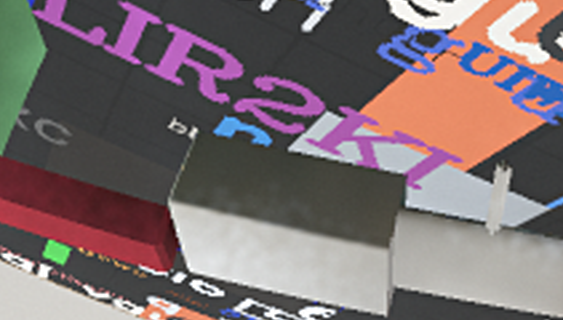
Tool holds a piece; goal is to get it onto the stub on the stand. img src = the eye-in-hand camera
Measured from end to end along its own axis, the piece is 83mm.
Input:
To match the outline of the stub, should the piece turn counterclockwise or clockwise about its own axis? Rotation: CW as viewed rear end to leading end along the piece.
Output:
counterclockwise
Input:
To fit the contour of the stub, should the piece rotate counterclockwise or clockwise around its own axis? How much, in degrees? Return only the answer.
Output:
counterclockwise, 11°
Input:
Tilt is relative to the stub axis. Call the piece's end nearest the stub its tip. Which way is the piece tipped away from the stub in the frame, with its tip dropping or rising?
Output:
dropping
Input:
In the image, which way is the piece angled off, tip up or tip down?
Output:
Tip down
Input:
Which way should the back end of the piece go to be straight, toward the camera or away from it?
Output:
Away from the camera, by 5°.
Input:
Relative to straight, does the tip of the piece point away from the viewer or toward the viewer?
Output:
away
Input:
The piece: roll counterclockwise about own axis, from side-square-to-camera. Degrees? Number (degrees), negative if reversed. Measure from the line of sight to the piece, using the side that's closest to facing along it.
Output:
-31
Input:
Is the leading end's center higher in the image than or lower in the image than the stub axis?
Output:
higher
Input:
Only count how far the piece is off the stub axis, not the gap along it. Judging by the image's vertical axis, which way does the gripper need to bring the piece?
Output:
Down
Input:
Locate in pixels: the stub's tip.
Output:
(171, 242)
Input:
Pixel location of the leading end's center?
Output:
(191, 202)
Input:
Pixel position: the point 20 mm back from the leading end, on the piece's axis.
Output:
(397, 247)
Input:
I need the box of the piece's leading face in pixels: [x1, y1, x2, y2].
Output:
[165, 126, 213, 273]
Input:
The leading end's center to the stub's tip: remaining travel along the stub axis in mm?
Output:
1 mm
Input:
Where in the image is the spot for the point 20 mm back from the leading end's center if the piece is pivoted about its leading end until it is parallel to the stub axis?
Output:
(396, 255)
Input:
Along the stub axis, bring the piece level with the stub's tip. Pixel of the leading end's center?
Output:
(181, 199)
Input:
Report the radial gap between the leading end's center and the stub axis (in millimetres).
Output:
4 mm
